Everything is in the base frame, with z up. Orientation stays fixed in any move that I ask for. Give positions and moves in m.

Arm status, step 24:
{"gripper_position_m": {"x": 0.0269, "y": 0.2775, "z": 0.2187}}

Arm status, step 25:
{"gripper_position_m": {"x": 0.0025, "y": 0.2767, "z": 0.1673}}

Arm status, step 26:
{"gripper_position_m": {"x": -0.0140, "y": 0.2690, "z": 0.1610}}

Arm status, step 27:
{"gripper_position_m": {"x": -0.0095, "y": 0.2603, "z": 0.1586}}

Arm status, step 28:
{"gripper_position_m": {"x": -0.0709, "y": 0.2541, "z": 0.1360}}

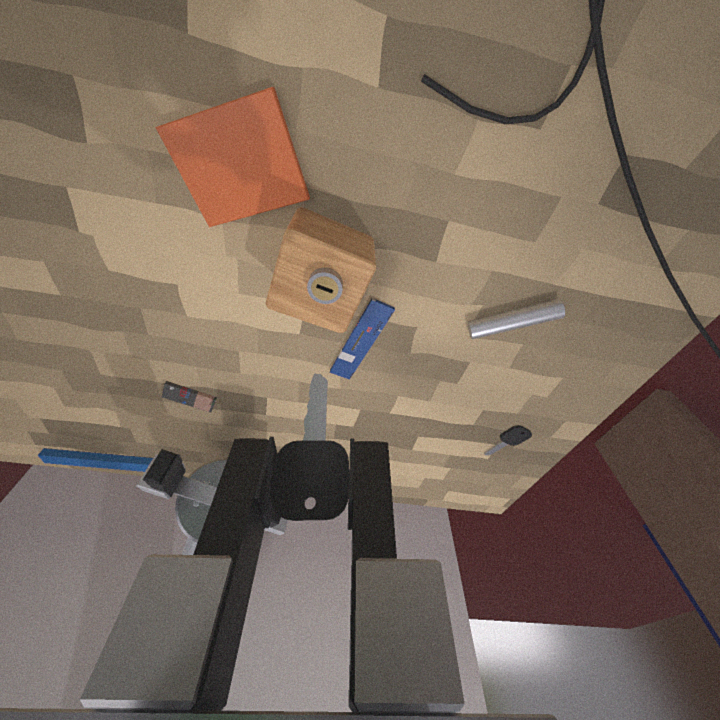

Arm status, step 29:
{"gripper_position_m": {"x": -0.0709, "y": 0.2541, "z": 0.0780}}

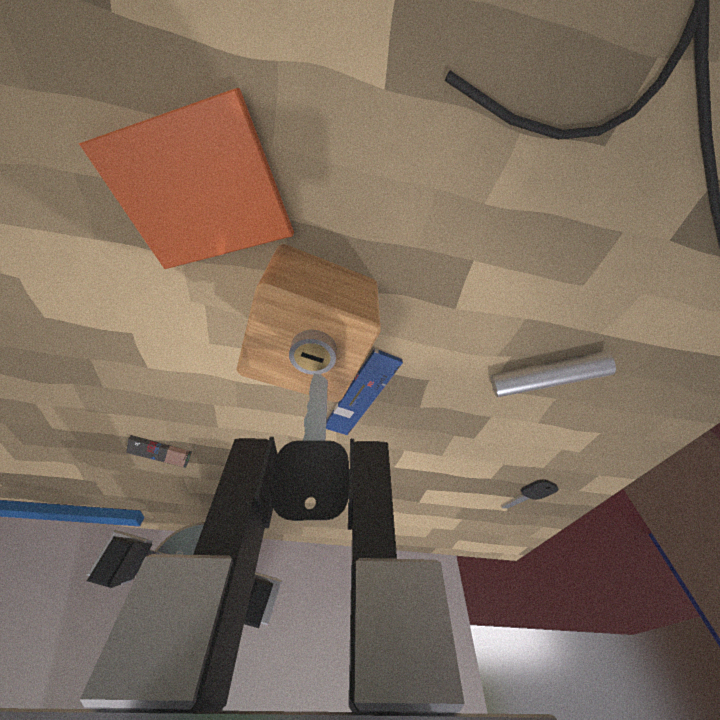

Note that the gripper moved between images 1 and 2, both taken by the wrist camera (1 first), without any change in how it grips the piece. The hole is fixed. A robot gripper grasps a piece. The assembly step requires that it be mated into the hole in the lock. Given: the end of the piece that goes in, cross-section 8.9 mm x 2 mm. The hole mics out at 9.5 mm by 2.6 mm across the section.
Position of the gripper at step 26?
{"x": -0.0140, "y": 0.2690, "z": 0.1610}
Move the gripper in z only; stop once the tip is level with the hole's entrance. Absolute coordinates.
{"x": -0.0709, "y": 0.2541, "z": 0.0759}
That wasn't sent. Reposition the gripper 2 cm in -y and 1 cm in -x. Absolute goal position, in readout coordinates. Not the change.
{"x": -0.0809, "y": 0.2341, "z": 0.0780}
